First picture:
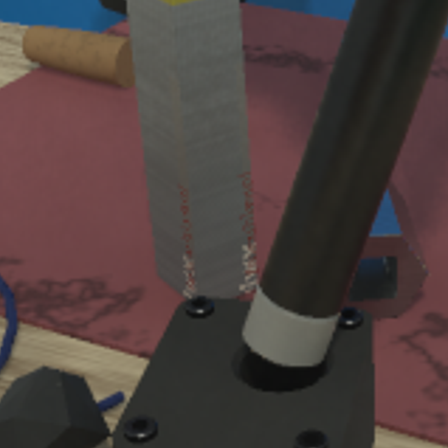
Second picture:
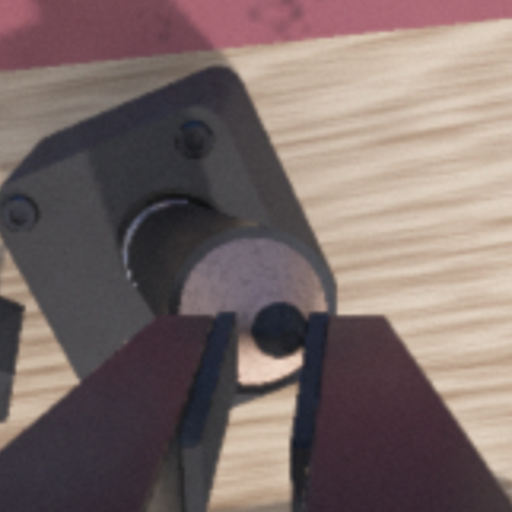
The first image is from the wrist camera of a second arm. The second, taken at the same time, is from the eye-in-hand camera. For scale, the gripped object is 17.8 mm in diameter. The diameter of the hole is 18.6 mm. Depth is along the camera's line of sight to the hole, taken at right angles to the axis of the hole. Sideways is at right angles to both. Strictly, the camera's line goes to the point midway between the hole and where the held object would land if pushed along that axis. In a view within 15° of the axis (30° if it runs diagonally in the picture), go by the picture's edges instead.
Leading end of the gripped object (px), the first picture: (282, 346)
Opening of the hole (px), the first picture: (282, 361)
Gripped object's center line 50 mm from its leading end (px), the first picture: (358, 132)
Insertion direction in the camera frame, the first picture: [-0.01, 0.87, 0.50]
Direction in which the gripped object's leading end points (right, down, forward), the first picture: [-0.34, 0.87, 0.36]
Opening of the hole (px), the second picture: (177, 246)
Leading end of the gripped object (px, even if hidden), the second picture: (175, 252)
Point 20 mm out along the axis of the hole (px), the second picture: (160, 286)
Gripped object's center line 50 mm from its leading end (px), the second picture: (203, 274)
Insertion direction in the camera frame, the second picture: [0.00, -0.35, 0.94]
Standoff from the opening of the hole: 4 mm
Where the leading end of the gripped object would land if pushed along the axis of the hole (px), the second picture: (178, 245)
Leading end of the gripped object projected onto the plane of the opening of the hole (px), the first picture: (283, 360)
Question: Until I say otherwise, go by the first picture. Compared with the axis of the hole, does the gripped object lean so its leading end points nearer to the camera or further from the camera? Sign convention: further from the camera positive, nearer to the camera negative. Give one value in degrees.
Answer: -5
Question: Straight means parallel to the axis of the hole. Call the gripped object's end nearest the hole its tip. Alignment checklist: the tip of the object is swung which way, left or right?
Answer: left
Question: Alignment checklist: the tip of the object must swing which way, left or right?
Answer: right
